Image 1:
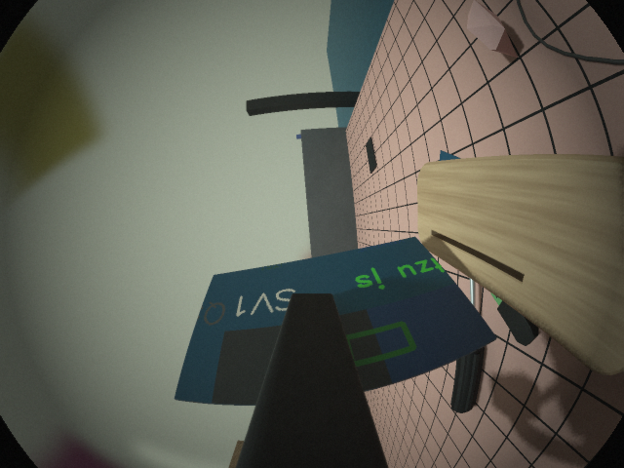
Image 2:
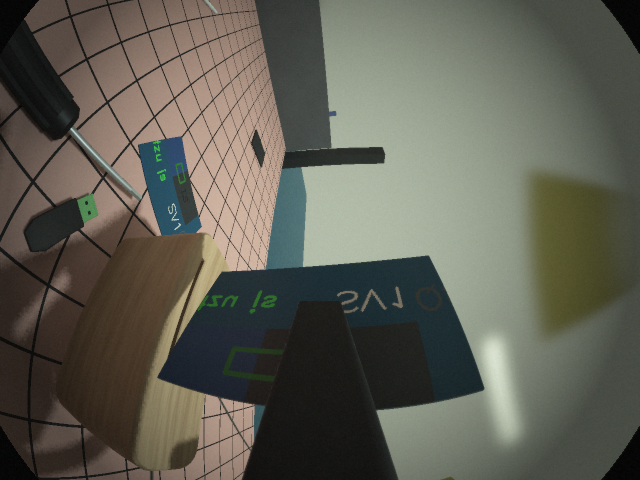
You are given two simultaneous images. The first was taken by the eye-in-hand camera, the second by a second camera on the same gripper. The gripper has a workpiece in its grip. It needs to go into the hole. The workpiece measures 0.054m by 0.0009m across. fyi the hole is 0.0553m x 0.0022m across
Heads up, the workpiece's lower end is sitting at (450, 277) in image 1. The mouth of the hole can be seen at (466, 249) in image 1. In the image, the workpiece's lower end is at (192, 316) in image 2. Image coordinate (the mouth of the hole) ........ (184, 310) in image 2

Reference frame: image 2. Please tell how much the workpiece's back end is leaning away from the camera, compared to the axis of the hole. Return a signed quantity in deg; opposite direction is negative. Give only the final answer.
-6
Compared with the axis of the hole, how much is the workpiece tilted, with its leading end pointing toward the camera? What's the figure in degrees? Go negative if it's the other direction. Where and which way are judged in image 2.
-6
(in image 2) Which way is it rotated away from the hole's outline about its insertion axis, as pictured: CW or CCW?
CW
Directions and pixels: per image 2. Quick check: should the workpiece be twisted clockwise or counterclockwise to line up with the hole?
counterclockwise
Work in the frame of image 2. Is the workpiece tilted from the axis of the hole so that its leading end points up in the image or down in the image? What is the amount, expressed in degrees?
1° down
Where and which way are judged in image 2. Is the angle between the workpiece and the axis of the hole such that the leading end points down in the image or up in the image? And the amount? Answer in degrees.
1° down
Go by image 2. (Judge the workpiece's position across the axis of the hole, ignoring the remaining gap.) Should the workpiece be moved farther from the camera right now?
Yes
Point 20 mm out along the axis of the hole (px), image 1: (421, 256)
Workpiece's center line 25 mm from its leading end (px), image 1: (382, 297)
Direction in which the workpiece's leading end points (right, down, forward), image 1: [0.98, -0.19, 0.00]
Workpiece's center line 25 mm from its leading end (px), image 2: (252, 320)
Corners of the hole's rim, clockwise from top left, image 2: (203, 258), (205, 261), (168, 373), (164, 371)
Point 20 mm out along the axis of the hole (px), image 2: (225, 314)
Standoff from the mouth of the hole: 10.5 mm
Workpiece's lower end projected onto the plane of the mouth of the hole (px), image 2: (171, 314)
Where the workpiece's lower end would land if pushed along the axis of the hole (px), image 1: (473, 272)
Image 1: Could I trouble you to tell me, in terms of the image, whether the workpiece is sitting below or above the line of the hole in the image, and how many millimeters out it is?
Below, 8.5 mm
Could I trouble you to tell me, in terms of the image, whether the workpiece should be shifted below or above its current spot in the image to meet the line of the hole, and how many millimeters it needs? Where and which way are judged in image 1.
Above, 8.5 mm
